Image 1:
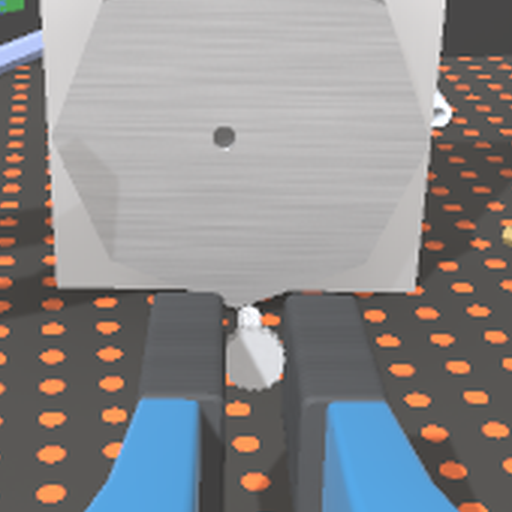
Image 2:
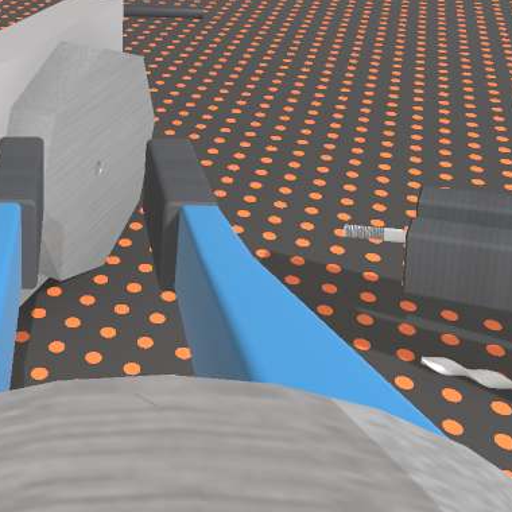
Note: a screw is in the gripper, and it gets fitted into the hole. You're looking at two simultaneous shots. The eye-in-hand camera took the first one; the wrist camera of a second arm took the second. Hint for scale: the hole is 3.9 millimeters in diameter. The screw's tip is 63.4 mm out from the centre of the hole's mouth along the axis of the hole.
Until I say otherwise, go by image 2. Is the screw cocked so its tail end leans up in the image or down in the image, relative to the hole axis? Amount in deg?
up, 9°

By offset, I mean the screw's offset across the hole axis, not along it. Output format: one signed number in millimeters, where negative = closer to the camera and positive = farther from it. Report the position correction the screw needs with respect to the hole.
-3

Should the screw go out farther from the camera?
No

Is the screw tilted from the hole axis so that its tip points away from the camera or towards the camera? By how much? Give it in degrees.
away, 5°
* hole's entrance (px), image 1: [224, 137]
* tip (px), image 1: [248, 316]
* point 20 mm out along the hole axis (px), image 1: [224, 179]
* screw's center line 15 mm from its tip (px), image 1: [253, 355]
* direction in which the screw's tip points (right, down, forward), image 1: [0.00, -0.31, 0.95]
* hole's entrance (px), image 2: [98, 168]
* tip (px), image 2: [345, 230]
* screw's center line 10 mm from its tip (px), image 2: [391, 235]
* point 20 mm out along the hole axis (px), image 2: [167, 185]
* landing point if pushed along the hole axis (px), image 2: [103, 168]
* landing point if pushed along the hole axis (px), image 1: [241, 146]

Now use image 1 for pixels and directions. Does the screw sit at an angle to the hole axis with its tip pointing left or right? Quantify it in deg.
left, 1°
